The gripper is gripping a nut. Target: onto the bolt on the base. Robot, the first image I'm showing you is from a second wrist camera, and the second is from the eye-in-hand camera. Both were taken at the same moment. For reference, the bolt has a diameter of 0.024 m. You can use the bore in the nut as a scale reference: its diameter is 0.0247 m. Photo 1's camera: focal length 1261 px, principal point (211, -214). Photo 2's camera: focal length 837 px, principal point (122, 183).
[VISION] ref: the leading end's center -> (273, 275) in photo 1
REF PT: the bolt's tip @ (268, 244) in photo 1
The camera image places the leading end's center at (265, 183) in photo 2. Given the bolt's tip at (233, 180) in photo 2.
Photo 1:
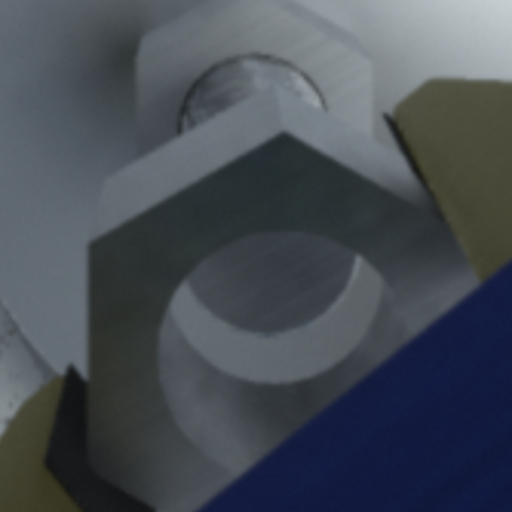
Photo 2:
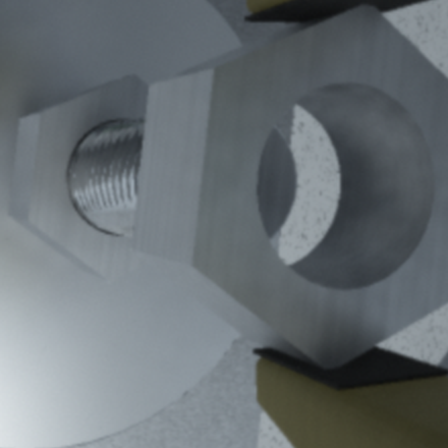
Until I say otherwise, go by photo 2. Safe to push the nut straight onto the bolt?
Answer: Yes. It's lined up and straight, so push it straight on.
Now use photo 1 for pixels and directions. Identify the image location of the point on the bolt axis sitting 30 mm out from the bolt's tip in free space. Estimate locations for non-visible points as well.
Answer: (281, 356)
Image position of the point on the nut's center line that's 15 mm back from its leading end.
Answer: (281, 332)
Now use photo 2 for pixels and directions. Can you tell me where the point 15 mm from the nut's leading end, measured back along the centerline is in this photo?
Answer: (324, 185)
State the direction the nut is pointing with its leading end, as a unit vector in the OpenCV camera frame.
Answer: [-0.33, -0.02, 0.94]
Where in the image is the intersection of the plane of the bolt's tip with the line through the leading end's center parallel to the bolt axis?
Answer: (233, 182)
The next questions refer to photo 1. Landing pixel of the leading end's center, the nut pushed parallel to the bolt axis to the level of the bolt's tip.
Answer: (269, 243)
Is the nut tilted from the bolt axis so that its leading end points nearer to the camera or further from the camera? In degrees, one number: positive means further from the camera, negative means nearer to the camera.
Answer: 0
